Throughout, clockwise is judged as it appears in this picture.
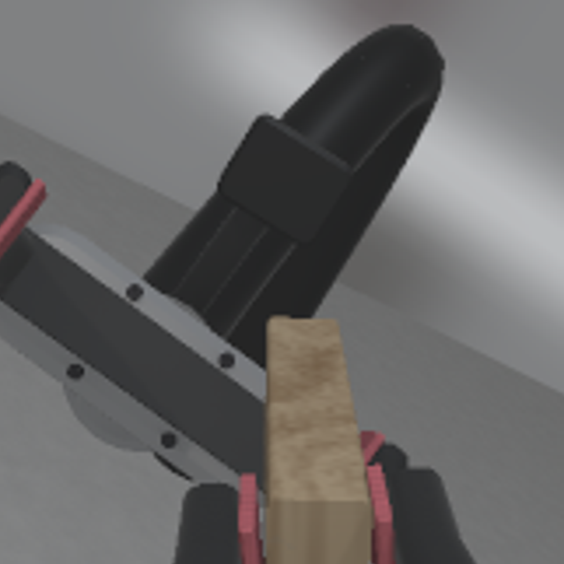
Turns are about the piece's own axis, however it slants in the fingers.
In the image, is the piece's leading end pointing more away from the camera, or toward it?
away
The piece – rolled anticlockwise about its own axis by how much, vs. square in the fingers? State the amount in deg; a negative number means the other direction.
-6
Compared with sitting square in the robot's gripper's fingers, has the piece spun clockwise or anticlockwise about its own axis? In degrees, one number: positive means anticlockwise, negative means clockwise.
-6
